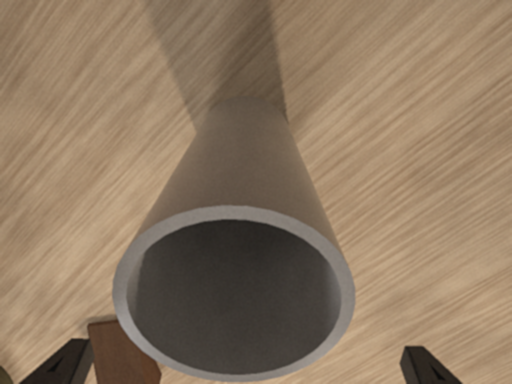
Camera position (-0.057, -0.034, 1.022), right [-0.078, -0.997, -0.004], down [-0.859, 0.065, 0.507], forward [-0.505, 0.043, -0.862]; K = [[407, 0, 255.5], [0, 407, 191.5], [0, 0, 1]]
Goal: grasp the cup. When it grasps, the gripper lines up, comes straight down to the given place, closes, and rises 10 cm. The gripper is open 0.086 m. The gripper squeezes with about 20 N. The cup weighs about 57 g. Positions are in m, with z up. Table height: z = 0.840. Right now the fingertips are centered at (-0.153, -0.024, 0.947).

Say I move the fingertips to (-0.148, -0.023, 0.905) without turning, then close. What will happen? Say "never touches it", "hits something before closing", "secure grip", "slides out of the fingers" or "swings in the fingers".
secure grip

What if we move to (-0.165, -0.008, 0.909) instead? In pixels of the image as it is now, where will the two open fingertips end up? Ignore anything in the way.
(94, 287) and (324, 292)

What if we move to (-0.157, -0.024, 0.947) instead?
(97, 357) and (400, 364)

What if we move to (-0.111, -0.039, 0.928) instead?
(128, 180) and (452, 188)

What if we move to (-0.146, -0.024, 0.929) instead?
(106, 284) and (386, 290)

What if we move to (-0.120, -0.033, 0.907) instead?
(133, 174) and (401, 181)

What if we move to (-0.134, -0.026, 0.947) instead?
(78, 298) and (415, 305)
